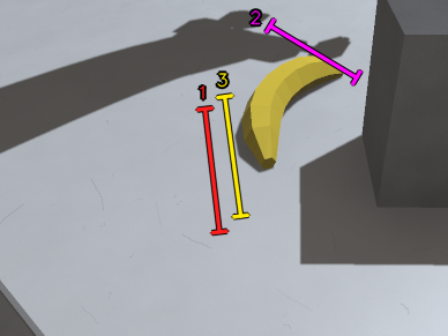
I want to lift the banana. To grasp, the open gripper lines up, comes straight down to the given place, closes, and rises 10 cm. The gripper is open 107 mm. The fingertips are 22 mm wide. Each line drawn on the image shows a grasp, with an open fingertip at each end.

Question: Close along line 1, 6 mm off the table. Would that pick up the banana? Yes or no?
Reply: No
